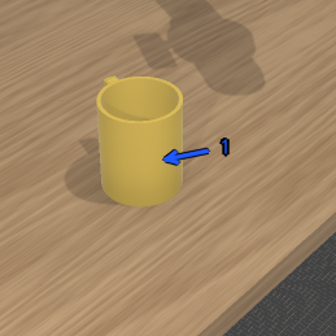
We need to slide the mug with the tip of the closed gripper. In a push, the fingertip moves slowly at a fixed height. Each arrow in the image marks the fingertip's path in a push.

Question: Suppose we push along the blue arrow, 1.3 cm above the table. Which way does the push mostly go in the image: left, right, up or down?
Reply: left

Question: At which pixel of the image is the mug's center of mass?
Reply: [138, 143]

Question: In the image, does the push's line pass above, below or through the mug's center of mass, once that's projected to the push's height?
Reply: Through it

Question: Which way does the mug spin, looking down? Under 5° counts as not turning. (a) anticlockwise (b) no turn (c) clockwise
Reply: b
